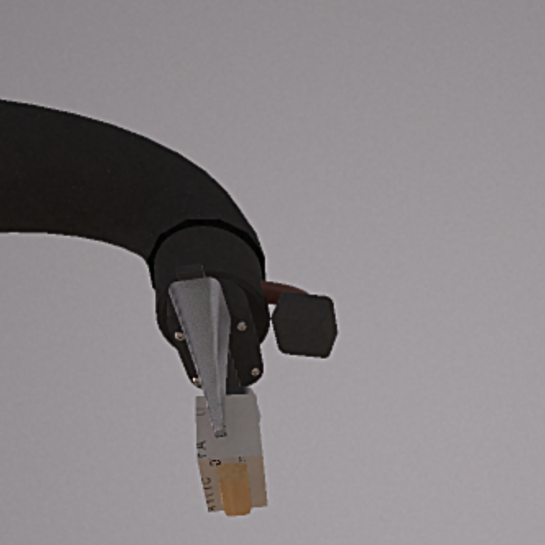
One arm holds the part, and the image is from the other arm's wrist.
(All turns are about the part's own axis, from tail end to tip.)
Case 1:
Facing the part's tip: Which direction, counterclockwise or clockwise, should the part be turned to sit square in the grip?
counterclockwise
